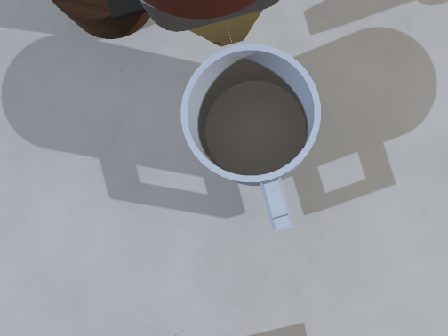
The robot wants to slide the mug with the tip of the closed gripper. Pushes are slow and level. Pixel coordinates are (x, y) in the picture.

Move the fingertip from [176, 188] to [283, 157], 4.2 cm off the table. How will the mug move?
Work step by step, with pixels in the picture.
In the picture, it goes mostly right.
The center of mass is at [256, 133].
The push's line passes below the center of mass.
Pushing right, below the center of mass, turns it counterclockwise.
Answer: It slides, and turns counterclockwise by about 40° (seen from above).
